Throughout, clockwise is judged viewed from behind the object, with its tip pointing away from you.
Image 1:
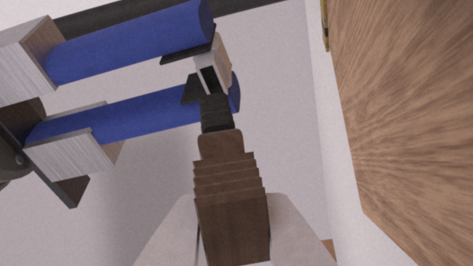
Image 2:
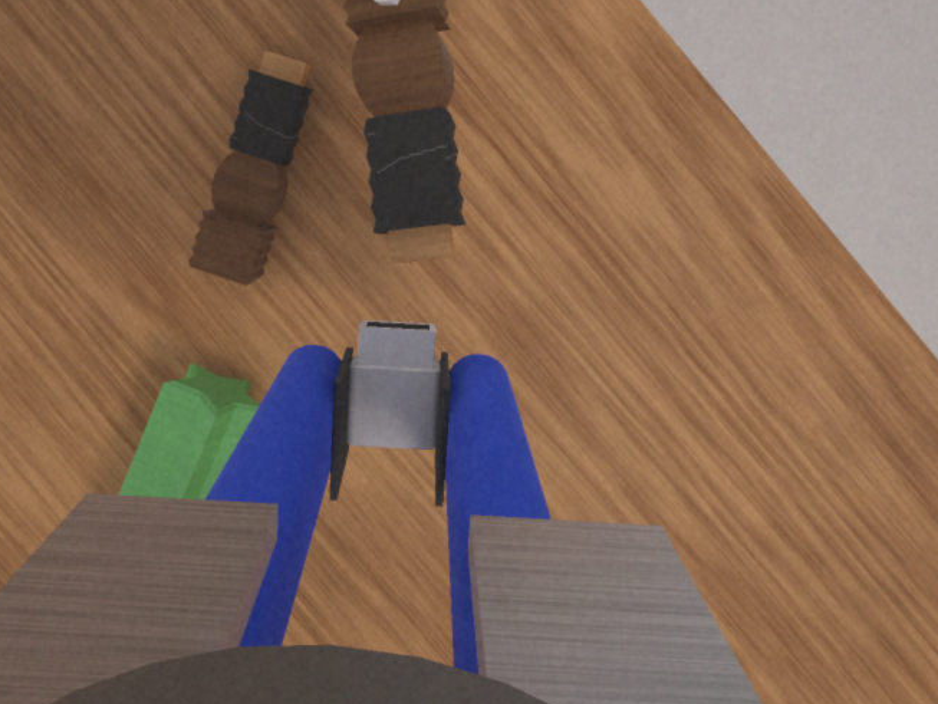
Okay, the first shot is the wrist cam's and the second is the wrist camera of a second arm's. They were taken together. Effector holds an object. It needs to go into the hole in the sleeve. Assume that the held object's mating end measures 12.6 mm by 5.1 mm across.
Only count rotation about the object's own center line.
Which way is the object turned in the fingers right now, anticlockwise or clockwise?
Anticlockwise
